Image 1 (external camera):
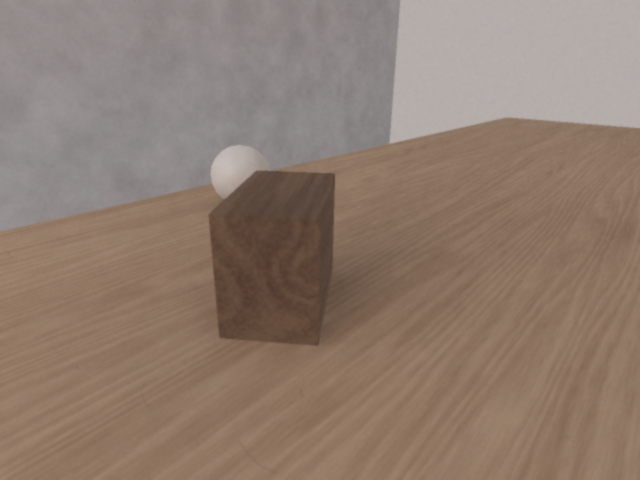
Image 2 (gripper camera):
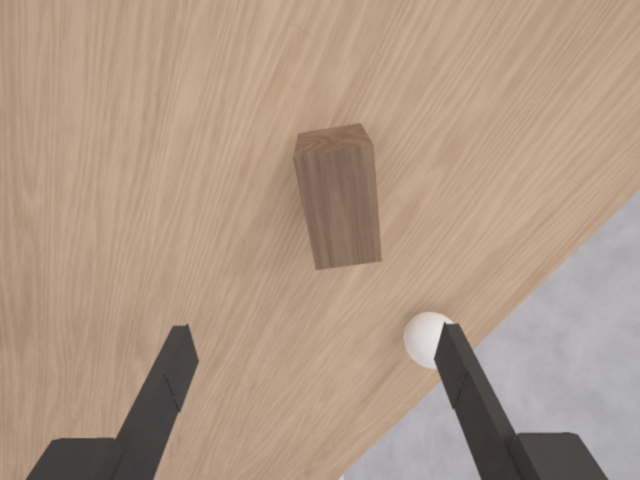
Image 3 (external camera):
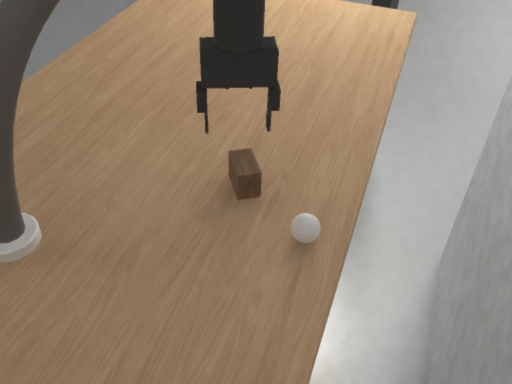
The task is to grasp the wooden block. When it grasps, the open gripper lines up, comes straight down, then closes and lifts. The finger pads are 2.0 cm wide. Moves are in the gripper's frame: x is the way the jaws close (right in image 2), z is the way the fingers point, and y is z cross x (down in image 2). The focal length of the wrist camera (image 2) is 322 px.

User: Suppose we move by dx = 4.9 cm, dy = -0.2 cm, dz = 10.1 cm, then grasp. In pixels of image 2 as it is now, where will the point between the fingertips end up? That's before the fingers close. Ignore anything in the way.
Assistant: (392, 215)

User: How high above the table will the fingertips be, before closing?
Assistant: 2.7 cm

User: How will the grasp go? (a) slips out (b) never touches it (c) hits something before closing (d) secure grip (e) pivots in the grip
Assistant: c

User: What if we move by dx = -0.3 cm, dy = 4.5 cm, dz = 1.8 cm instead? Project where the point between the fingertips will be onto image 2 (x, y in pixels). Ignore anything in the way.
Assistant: (311, 375)

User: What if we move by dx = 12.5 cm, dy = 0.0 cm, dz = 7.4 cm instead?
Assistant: (534, 238)

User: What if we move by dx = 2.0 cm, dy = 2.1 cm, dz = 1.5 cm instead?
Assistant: (361, 347)

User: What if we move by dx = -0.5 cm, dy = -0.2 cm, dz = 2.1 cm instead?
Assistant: (305, 300)

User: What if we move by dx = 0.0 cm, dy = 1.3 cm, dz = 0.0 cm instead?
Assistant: (316, 365)

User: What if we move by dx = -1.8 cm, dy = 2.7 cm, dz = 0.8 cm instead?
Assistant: (275, 371)

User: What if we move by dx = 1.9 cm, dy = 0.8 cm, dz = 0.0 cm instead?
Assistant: (367, 355)
